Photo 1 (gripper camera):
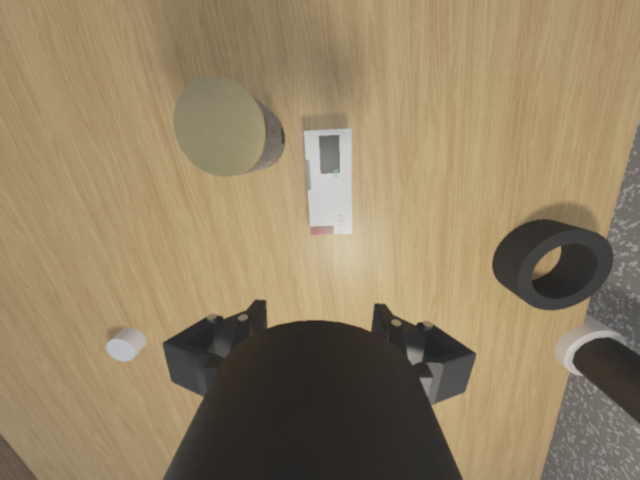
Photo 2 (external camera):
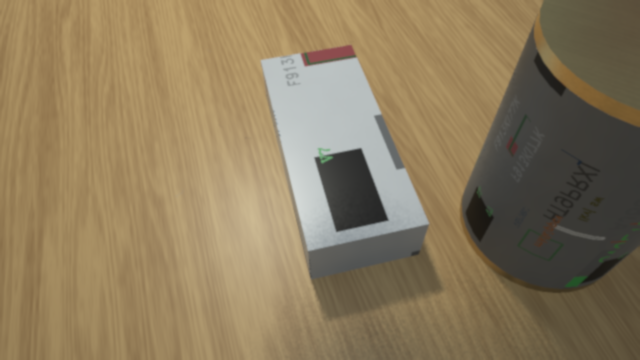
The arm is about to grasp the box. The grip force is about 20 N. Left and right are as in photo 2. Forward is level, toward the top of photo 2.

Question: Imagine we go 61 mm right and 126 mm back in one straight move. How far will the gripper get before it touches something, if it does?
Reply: All the way
